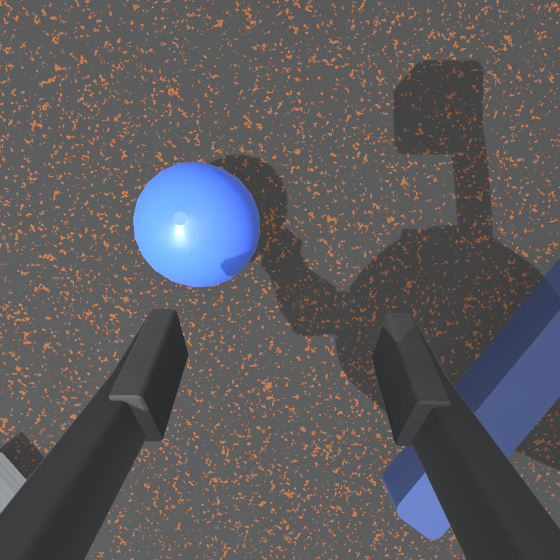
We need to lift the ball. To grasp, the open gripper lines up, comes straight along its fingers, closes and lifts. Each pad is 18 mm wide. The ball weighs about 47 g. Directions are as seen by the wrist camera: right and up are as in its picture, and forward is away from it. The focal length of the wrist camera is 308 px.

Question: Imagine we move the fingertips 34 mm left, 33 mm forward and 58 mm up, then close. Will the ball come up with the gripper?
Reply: Yes

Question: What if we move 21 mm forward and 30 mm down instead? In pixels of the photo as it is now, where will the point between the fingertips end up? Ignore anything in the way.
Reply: [280, 407]

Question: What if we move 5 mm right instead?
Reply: [298, 334]
